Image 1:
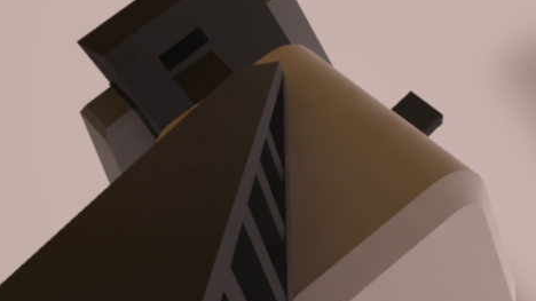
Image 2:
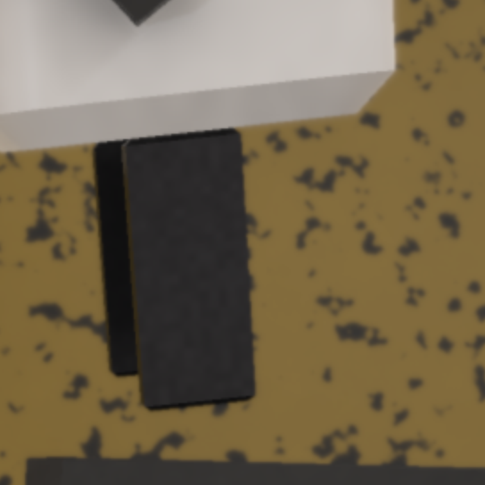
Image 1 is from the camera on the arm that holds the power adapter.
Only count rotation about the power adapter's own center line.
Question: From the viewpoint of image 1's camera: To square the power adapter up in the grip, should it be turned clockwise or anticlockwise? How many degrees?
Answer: clockwise, 9.9 deg
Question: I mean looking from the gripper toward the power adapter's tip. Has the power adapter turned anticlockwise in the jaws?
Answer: yes
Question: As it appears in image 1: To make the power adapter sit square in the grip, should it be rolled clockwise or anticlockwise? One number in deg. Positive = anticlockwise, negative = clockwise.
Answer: -9.9
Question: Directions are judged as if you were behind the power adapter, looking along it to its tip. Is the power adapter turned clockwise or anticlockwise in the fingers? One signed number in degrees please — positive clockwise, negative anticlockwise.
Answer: -9.9
